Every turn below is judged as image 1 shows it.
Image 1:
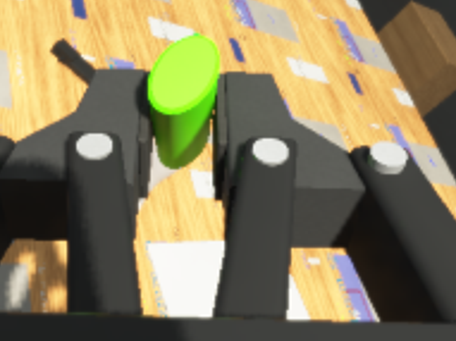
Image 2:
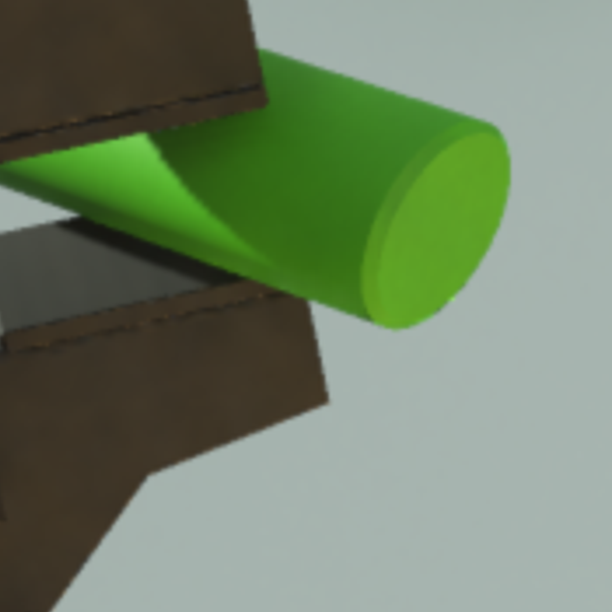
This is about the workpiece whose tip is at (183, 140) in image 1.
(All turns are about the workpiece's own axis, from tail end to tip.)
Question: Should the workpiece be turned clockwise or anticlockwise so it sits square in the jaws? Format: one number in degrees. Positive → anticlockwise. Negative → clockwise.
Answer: 31
